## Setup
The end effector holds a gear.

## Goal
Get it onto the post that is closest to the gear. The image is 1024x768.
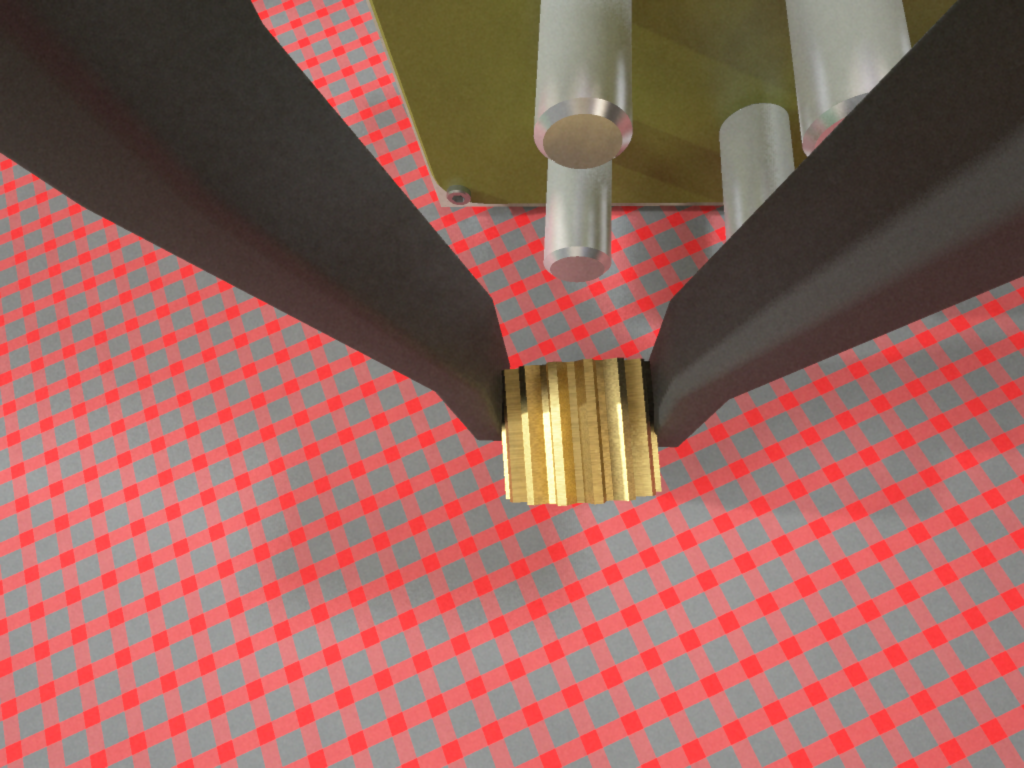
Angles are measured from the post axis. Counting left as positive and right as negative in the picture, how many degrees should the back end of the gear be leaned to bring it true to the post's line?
6°
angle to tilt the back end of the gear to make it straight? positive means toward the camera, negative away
+13°
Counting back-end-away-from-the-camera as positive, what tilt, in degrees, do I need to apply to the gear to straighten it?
-13 degrees
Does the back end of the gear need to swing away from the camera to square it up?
No
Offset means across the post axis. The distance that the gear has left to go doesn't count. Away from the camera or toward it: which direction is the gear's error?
Away from the camera.
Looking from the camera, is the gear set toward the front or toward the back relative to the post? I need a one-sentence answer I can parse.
It is set toward the back.
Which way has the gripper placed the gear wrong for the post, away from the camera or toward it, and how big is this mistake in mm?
Away from the camera, 3.1 mm.
